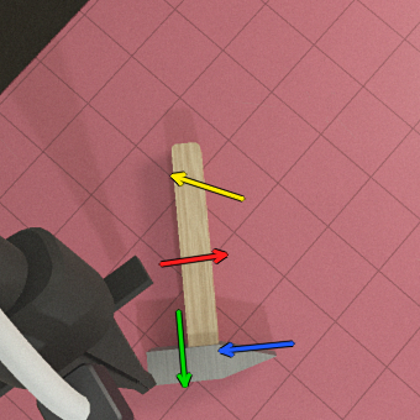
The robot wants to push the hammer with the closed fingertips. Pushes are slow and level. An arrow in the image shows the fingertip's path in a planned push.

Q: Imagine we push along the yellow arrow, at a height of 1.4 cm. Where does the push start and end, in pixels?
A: From (242, 198) to (173, 176)

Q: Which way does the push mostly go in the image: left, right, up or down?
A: left

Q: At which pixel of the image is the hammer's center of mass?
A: (200, 349)

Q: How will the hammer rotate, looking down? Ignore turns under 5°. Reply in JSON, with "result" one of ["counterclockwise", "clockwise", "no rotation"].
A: {"result": "counterclockwise"}
